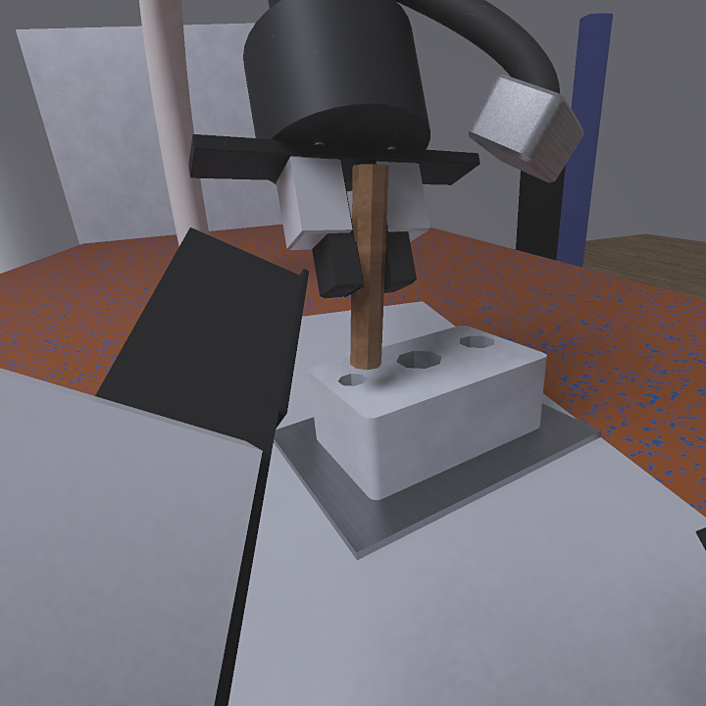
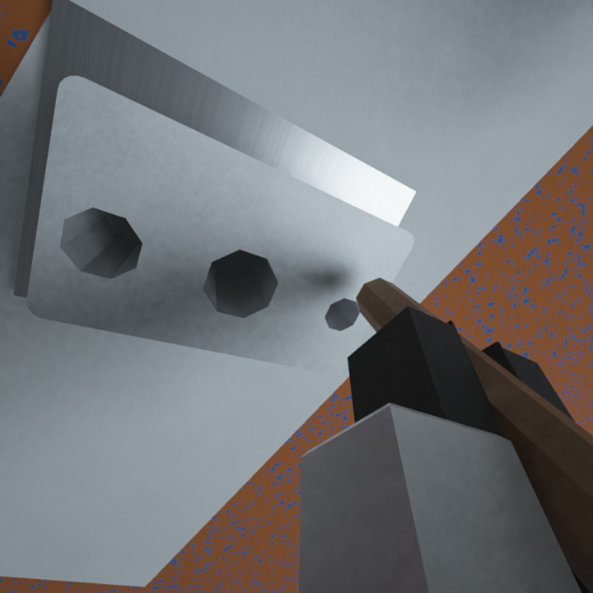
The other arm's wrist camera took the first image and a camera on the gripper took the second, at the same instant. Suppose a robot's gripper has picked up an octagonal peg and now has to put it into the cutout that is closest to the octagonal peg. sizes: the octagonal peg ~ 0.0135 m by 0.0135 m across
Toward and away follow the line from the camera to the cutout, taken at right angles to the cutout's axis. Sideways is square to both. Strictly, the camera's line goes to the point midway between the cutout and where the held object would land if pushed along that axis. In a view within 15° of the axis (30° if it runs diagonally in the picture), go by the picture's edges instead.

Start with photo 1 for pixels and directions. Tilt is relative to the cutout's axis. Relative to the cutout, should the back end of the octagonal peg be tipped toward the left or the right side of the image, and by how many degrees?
Toward the left side, 5.1 degrees
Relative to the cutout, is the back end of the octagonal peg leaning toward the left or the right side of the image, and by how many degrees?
Toward the right side, 5.1 degrees
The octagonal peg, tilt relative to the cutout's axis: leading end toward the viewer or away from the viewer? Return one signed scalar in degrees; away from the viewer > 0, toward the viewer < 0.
-2.6
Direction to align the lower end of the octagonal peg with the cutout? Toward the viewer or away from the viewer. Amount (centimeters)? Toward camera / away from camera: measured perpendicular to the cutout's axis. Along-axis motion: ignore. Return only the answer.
1.3 cm away
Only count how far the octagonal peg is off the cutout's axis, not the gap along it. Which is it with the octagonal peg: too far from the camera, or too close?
Too close to the camera, 13 mm.
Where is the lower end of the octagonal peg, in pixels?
(365, 364)
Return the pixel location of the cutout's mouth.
(352, 379)
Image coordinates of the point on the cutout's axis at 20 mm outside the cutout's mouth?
(349, 342)
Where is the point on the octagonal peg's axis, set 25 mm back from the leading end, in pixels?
(367, 311)
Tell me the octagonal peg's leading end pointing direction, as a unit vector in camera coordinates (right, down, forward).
[-0.01, 0.94, 0.33]
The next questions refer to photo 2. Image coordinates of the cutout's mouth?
(342, 315)
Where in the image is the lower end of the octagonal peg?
(376, 297)
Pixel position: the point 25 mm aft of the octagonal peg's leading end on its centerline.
(415, 335)
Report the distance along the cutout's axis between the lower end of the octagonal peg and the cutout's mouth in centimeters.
1.4 cm
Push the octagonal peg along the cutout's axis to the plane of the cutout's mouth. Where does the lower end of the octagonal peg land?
(358, 282)
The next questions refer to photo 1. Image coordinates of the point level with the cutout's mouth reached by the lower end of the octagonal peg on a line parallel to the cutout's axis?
(367, 390)
